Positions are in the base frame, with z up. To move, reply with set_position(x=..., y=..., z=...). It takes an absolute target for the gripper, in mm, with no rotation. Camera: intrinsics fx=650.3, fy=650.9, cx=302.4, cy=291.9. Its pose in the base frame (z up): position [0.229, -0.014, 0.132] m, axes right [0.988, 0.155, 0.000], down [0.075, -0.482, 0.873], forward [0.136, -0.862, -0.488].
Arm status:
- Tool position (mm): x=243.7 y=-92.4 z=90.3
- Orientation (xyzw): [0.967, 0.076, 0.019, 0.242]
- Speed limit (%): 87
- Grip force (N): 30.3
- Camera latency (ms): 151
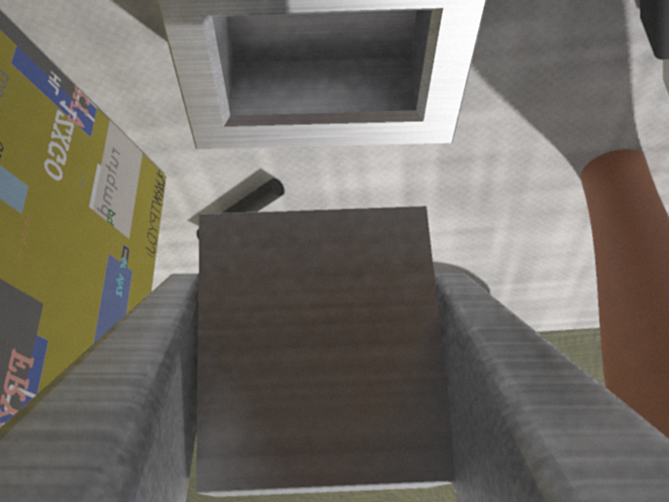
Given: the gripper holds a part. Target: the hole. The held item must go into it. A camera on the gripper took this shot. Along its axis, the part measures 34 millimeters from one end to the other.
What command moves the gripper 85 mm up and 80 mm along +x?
set_position(x=323.7, y=-92.4, z=175.3)

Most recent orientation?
[0.967, 0.076, 0.019, 0.242]

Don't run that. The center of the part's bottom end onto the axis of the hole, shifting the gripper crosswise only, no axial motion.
set_position(x=244.8, y=-88.0, z=90.3)
